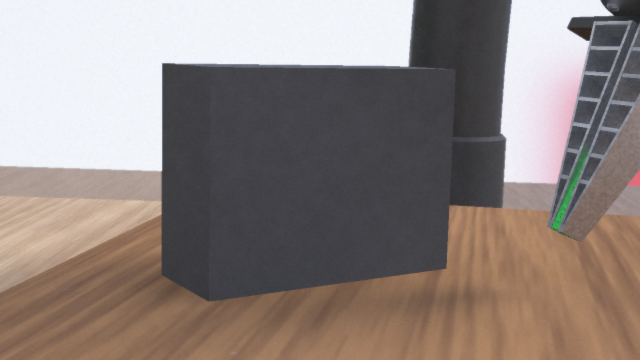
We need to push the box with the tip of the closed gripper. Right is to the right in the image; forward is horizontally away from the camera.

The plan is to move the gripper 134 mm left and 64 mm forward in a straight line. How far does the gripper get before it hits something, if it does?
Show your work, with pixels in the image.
Path of the gripper's tip: (564, 234) to (229, 197)
Height above the table: 21 mm to 21 mm
After 43 mm, a finger hits the box at (449, 179).
Answer: About 43 mm
